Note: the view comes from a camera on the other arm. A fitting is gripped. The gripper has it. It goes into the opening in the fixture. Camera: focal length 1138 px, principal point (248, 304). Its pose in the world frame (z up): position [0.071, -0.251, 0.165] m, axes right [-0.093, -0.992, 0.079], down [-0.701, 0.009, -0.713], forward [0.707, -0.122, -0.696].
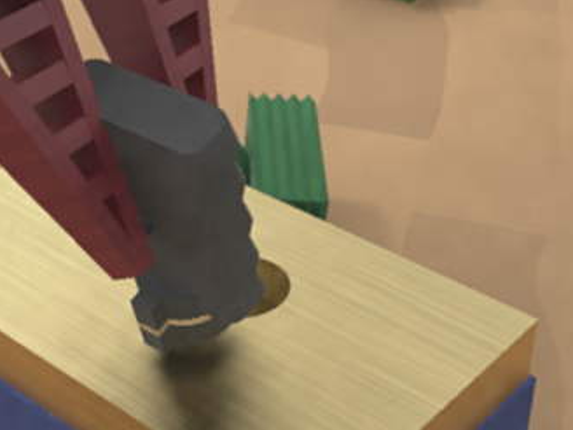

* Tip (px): (194, 305)
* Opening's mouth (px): (239, 286)
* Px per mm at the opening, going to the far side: 4.1
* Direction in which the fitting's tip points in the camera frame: [0.12, 0.58, 0.80]
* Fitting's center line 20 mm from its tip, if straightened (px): (184, 184)
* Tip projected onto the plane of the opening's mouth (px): (195, 322)
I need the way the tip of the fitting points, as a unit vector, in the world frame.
[0.15, -0.21, -0.97]
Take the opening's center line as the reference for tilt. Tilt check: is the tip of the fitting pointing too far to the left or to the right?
right
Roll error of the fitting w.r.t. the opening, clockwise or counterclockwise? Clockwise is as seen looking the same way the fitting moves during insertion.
Counterclockwise
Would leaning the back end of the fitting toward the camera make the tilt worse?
Yes
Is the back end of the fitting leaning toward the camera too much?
Yes
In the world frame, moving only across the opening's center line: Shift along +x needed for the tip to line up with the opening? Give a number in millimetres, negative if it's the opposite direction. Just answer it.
7.7
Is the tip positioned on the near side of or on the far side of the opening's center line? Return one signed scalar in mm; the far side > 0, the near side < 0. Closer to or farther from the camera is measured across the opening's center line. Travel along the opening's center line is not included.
-7.9
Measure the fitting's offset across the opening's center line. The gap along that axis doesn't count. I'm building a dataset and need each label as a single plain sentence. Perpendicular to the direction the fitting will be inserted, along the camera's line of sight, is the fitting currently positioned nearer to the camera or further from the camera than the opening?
It is positioned nearer to the camera.
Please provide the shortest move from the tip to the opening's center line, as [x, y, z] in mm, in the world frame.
[7.7, -6.9, -0.1]
